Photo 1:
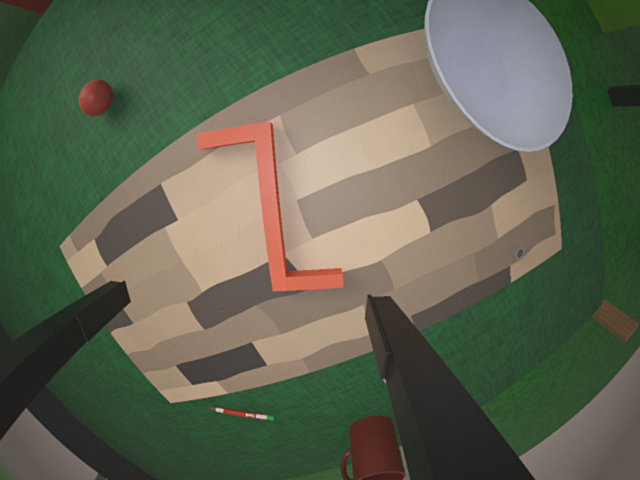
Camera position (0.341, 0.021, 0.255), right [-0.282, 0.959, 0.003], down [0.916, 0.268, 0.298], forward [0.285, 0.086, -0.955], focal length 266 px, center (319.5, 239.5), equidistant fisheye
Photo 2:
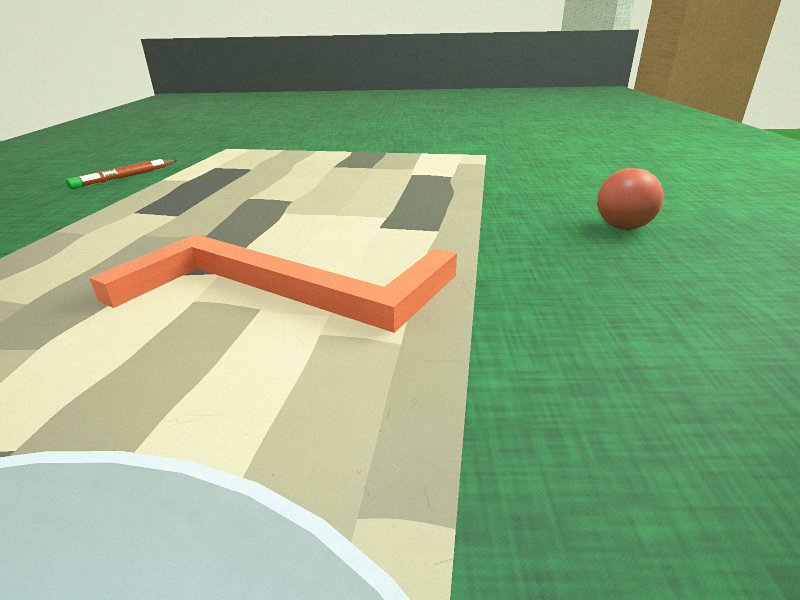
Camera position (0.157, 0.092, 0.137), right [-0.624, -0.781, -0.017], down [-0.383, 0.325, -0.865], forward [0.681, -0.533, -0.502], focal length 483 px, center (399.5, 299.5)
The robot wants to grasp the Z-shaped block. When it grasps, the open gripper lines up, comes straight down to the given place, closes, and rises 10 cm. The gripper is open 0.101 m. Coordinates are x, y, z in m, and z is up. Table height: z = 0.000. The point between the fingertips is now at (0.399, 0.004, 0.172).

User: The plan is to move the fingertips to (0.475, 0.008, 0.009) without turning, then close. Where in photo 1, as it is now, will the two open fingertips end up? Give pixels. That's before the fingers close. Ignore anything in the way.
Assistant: (225, 281) and (319, 285)

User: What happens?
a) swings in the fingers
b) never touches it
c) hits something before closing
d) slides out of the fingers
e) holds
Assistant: c

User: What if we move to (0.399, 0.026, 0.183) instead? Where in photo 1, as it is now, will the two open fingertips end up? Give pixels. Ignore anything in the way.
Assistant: (157, 322) and (426, 333)

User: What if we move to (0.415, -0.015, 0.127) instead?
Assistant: (147, 271) and (310, 280)

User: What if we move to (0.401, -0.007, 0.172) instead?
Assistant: (112, 287) and (337, 305)

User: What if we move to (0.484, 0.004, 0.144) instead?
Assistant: (163, 373) and (308, 392)

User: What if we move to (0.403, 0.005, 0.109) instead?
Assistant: (188, 252) and (349, 257)

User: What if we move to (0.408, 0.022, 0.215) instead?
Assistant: (107, 390) and (433, 421)

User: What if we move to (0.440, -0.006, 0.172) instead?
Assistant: (121, 349) and (310, 376)

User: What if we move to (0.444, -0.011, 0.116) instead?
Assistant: (161, 302) and (304, 313)
